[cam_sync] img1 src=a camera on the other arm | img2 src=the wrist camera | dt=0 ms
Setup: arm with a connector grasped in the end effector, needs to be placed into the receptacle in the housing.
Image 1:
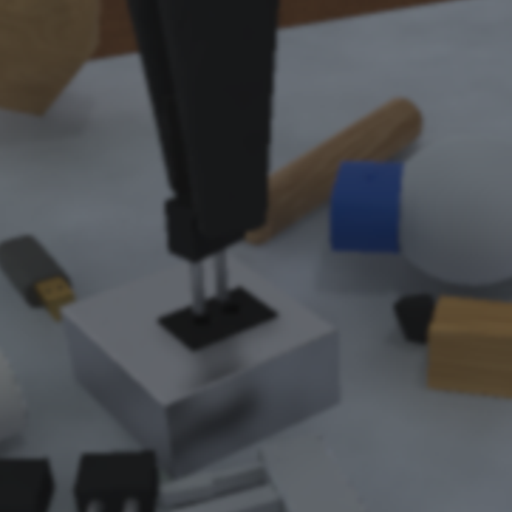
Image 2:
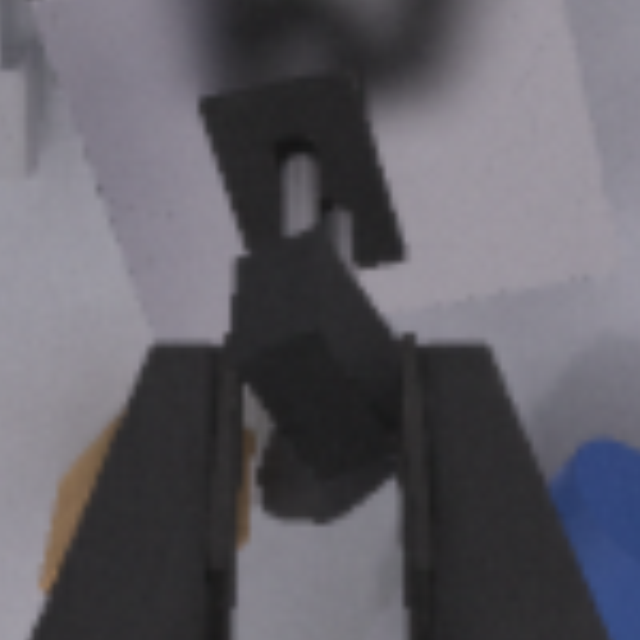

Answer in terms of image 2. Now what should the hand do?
Swing the connector's tail end 2 deg nearer to the camera, pivoting on its tip. Roll it 14 deg clockwise, as seen from its tail end. Move the connector 1.6 mm to the left and 1.0 mm further from the camera. Then guide it straight in.
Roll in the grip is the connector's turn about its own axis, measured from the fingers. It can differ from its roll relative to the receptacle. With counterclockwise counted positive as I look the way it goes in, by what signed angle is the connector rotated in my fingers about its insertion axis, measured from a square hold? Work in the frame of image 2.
28°
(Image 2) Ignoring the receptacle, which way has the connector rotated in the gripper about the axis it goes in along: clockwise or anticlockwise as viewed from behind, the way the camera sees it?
anticlockwise
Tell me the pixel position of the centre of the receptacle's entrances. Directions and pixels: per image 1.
(217, 314)
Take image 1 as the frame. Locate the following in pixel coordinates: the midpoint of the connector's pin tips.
(210, 304)
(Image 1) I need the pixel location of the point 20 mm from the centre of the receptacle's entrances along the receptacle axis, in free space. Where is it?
(209, 241)
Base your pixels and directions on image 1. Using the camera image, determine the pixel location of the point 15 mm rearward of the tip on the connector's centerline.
(207, 248)
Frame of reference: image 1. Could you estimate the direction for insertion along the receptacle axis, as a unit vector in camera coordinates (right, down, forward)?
[0.03, 0.80, 0.60]
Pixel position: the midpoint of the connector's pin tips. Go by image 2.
(319, 193)
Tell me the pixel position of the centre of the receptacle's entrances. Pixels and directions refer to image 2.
(304, 188)
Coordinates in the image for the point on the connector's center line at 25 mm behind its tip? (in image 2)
(318, 373)
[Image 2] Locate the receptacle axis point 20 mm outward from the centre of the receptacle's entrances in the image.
(299, 318)
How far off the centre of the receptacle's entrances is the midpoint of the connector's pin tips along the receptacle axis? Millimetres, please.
2.2 mm
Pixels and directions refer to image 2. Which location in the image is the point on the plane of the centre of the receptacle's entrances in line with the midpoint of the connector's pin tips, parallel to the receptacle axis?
(319, 181)
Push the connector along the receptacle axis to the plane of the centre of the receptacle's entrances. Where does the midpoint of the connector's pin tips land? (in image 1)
(211, 311)
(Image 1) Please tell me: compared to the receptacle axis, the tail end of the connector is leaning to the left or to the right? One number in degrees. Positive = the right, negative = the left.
+2
